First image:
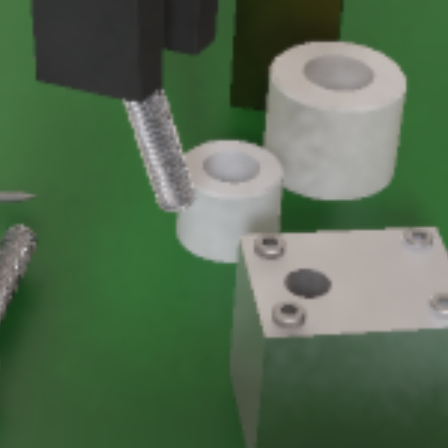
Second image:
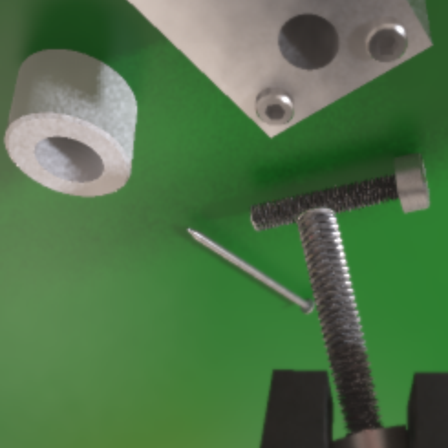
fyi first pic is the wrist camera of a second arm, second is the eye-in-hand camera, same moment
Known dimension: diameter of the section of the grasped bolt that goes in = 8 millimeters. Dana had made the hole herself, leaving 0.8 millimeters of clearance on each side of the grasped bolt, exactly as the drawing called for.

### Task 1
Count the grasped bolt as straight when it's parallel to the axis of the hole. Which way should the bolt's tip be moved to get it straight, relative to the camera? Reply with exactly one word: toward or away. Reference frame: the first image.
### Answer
toward
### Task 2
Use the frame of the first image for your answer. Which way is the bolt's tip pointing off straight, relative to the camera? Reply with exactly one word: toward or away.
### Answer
away
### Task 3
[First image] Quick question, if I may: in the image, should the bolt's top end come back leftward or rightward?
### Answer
It should come back 16° rightward.
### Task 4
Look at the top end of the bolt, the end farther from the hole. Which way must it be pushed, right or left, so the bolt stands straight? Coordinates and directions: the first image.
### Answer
Right
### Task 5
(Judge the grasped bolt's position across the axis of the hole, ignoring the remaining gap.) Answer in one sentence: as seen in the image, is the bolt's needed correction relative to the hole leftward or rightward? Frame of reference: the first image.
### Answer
Its needed correction is rightward.
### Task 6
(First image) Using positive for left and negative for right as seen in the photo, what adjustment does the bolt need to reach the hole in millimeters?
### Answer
-27 mm
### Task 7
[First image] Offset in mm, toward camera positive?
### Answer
-12 mm
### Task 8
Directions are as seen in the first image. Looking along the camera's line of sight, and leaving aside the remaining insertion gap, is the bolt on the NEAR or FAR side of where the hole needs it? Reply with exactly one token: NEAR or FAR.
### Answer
FAR
